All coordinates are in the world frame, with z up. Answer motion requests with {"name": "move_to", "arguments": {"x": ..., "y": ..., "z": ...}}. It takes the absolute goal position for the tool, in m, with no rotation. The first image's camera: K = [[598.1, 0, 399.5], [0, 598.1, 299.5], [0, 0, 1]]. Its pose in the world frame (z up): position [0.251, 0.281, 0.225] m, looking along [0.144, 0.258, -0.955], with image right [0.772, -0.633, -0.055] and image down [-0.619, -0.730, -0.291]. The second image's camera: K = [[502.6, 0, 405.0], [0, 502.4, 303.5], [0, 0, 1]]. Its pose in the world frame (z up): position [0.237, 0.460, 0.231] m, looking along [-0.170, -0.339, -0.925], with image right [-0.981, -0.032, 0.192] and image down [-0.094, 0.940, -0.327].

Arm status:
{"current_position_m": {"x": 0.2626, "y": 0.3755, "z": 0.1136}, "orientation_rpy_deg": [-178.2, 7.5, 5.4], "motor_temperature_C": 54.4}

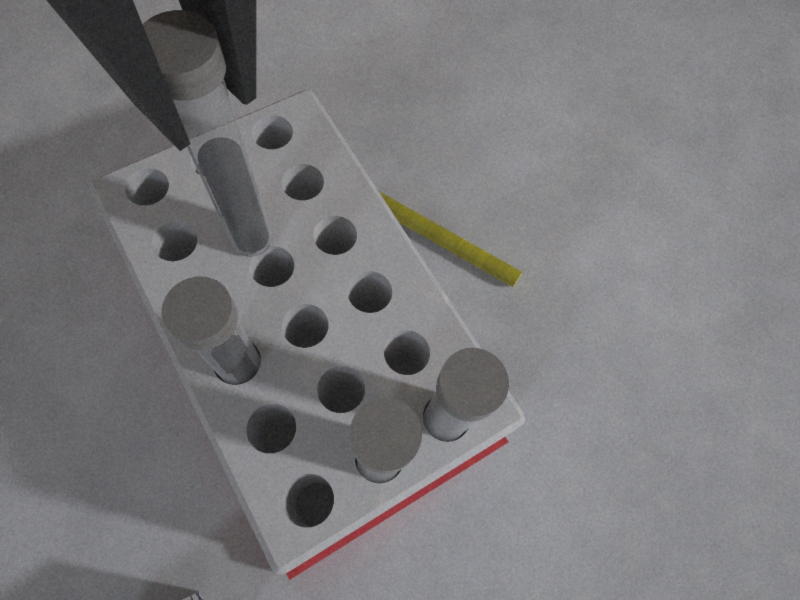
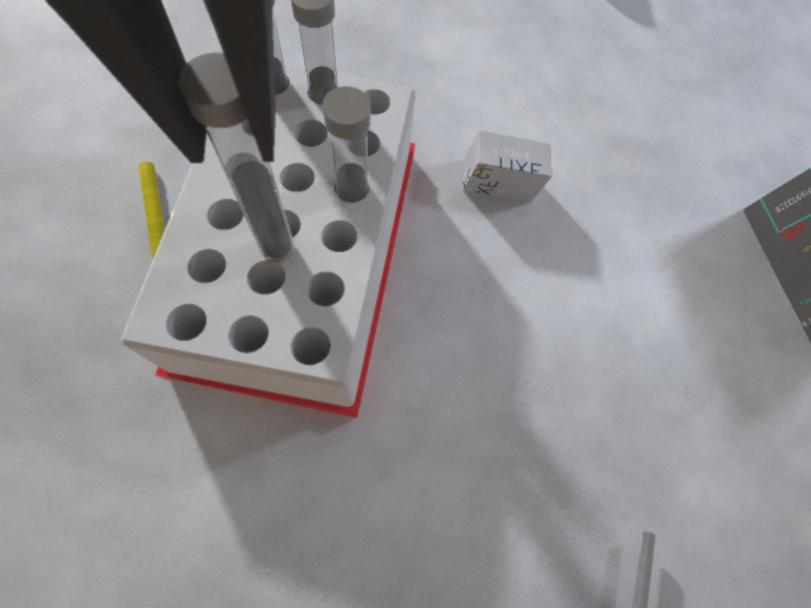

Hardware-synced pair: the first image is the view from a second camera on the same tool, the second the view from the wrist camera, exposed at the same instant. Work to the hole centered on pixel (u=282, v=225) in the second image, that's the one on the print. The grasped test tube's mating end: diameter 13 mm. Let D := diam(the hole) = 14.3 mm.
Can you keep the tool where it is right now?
{"name": "move_to", "arguments": {"x": 0.2626, "y": 0.3755, "z": 0.1136}}
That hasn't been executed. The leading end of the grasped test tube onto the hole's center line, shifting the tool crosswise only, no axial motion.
{"name": "move_to", "arguments": {"x": 0.2623, "y": 0.3646, "z": 0.1134}}
